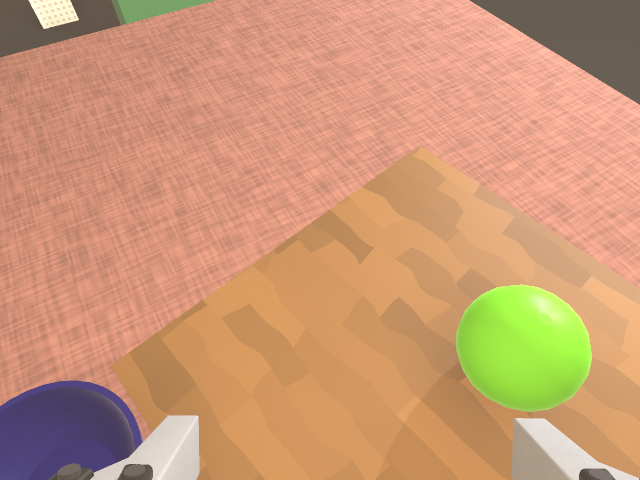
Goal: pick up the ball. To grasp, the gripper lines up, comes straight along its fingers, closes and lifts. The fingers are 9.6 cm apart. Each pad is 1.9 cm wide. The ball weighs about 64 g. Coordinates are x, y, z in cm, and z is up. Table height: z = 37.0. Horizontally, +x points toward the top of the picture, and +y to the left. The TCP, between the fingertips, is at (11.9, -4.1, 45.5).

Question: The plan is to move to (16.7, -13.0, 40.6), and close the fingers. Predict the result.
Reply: It's held firmly, and lifts cleanly.
